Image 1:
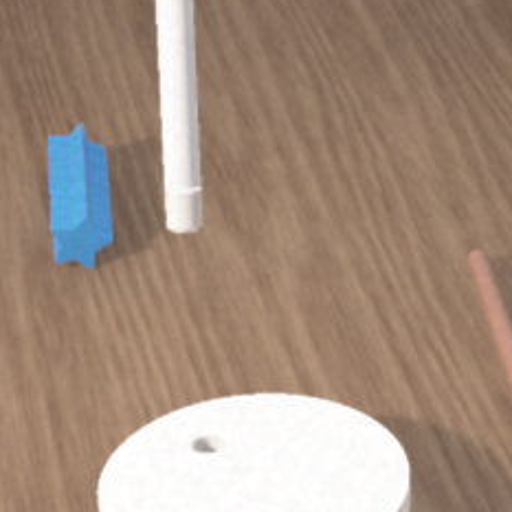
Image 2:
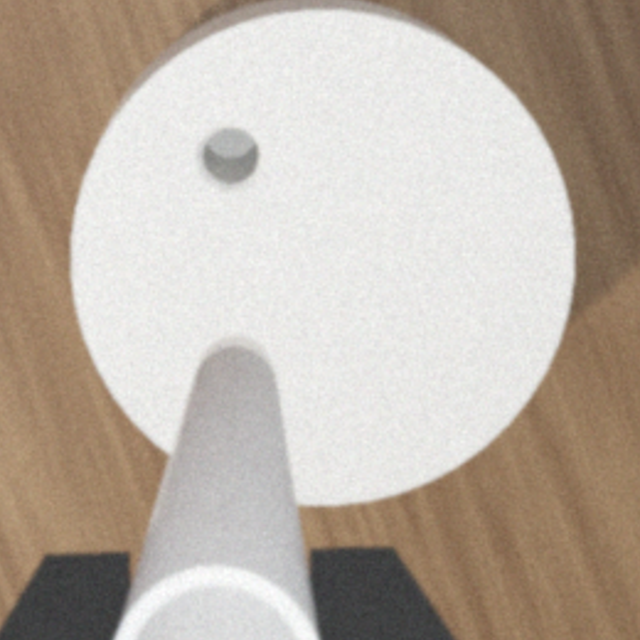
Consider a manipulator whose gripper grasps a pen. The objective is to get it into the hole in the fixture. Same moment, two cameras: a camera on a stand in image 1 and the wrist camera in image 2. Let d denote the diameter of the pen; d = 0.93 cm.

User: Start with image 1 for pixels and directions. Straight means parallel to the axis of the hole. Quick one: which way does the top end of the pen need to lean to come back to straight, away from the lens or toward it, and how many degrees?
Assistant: Toward the lens, 14°
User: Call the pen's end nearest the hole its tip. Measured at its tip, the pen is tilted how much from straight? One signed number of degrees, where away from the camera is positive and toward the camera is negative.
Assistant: -14°
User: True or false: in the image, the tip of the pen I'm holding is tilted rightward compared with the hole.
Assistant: False
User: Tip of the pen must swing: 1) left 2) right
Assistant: 2
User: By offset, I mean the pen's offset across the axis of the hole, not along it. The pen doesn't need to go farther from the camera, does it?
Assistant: Yes, it does.
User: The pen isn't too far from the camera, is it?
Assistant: No, it isn't.
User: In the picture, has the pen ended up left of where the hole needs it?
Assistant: Yes
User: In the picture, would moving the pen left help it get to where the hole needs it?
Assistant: No
